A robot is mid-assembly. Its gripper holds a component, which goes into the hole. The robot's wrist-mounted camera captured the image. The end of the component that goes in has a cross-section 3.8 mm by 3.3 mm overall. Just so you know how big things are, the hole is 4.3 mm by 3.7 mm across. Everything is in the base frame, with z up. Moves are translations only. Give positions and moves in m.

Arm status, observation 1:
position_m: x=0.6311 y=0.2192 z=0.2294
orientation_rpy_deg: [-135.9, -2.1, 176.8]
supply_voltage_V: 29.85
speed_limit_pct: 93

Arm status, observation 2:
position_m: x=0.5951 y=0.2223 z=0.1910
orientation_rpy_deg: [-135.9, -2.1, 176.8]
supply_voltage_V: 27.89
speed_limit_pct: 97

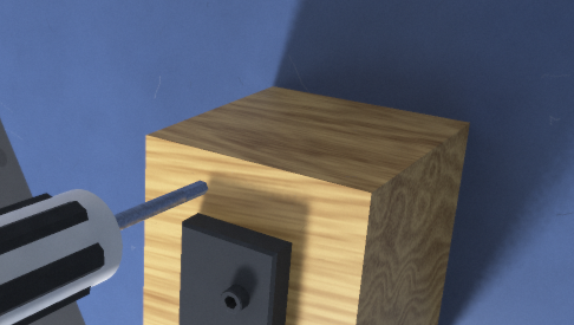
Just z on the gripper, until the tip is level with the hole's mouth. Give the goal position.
x=0.5951 y=0.2223 z=0.1762
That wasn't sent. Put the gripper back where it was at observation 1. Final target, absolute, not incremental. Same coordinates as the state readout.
x=0.6311 y=0.2192 z=0.2294
